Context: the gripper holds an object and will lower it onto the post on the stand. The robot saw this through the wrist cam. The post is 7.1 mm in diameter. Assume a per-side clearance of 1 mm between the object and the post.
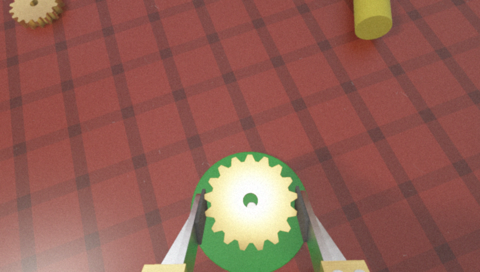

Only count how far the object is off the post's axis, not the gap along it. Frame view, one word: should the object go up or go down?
down
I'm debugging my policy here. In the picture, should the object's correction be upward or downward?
Downward
